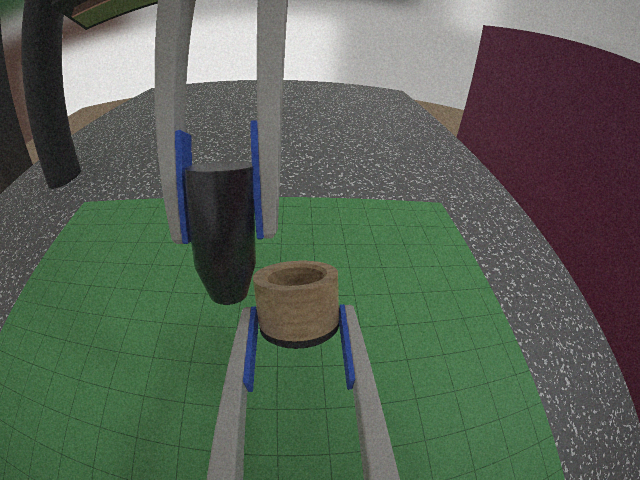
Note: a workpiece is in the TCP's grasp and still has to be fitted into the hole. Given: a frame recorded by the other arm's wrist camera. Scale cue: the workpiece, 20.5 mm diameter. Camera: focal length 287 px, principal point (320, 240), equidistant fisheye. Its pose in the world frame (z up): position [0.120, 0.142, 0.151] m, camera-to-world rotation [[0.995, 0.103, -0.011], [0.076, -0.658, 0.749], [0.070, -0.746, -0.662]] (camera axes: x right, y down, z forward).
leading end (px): (228, 293)
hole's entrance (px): (295, 273)
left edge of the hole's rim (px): (266, 276)
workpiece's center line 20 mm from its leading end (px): (223, 240)
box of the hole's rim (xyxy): [266, 264, 323, 284]
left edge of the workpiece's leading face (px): (210, 294)
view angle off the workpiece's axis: 57.4°
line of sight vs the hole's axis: 70.2°
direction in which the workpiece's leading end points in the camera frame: [-0.05, 0.92, 0.38]
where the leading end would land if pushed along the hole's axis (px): (229, 297)
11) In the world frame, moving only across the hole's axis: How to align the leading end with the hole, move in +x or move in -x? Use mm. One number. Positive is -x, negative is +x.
-20
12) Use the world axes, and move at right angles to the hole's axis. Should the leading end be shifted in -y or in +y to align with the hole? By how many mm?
22 mm +y
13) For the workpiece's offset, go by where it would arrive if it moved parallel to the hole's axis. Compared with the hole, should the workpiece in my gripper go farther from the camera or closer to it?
It should go farther from the camera.
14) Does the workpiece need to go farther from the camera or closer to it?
Farther from the camera, by 17 mm.
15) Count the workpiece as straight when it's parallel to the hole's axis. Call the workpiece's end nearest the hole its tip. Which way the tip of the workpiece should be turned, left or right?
It should be turned to the right.
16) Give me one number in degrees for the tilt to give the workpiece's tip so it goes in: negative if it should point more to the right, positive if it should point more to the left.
-3.3°
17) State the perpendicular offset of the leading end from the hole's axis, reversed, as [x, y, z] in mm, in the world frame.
[20.3, 22.1, -8.5]
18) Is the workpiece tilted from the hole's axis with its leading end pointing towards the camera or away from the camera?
away
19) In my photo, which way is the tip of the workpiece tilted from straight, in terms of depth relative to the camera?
Away from the camera
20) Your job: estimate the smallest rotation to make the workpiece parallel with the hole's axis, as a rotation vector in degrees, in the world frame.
[-9, -6, 2]
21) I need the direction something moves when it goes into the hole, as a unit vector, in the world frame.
[0.14, -0.46, -0.88]
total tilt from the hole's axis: 10.4°
